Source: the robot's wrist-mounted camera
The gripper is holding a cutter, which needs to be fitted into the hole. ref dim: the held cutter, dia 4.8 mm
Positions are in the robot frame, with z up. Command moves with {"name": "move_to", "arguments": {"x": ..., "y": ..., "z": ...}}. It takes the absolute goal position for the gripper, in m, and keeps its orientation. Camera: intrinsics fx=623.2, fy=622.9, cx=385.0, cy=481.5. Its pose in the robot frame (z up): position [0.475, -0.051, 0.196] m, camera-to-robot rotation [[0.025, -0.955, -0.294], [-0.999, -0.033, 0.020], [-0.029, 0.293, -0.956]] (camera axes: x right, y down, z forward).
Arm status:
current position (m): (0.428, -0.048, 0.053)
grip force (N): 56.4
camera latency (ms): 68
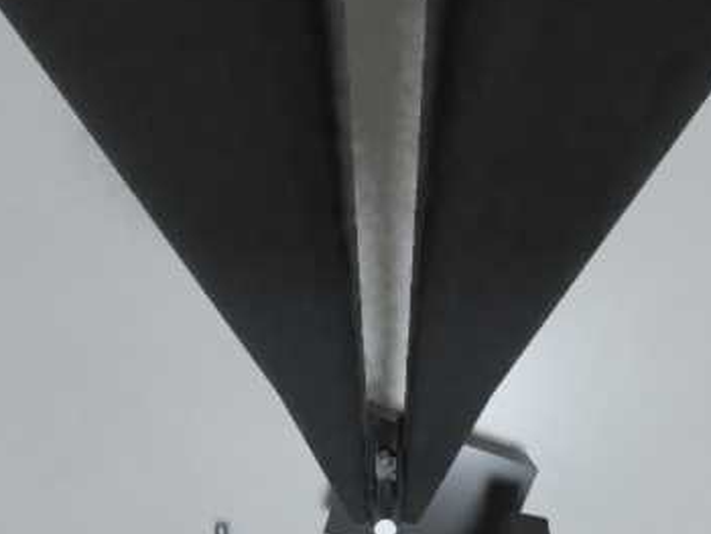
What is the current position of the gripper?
(0.428, -0.048, 0.053)
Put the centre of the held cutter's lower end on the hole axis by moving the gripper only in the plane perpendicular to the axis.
{"name": "move_to", "arguments": {"x": 0.428, "y": -0.048, "z": 0.053}}
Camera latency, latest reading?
68 ms
